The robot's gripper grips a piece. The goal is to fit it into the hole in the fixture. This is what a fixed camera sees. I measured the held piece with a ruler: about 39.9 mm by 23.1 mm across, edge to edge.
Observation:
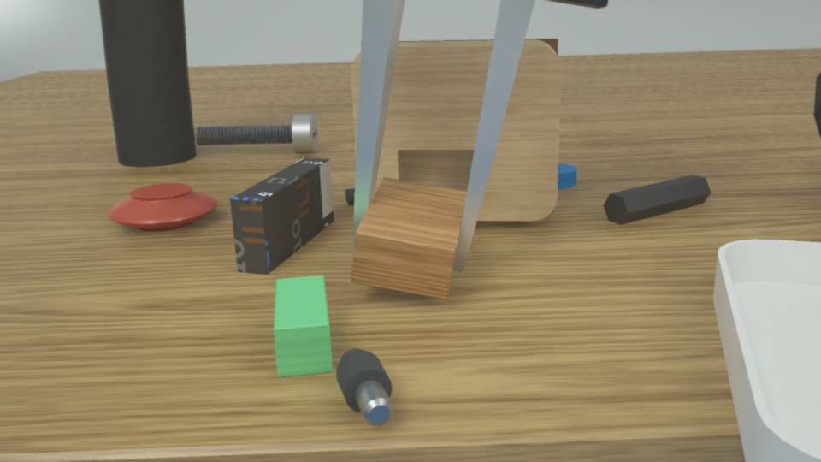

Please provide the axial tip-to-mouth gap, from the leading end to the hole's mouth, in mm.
43 mm

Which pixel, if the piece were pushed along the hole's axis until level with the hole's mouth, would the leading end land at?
[430, 183]

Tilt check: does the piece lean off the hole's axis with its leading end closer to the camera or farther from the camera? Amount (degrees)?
Closer, 5 degrees

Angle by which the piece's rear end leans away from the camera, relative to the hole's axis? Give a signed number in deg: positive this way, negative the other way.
5

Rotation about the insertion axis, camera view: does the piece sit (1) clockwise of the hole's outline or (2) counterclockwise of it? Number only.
1

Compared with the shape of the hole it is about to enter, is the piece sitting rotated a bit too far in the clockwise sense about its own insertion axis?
Yes

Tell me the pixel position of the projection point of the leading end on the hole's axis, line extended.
[431, 196]

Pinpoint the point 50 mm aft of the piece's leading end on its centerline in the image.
[407, 250]

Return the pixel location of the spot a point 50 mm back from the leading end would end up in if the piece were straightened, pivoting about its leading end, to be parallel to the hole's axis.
[409, 240]

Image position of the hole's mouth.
[439, 174]

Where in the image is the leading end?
[422, 206]

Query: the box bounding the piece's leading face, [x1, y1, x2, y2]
[379, 178, 466, 234]

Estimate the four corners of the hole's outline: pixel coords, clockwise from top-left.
[397, 149], [481, 149], [481, 199], [399, 199]

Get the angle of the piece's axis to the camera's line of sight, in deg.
23 degrees

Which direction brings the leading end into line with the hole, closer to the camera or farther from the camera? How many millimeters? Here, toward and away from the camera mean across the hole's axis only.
Closer, 6 mm

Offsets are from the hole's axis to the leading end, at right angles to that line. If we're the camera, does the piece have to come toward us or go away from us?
toward us

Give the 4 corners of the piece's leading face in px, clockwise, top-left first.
[385, 178], [466, 192], [458, 234], [379, 220]
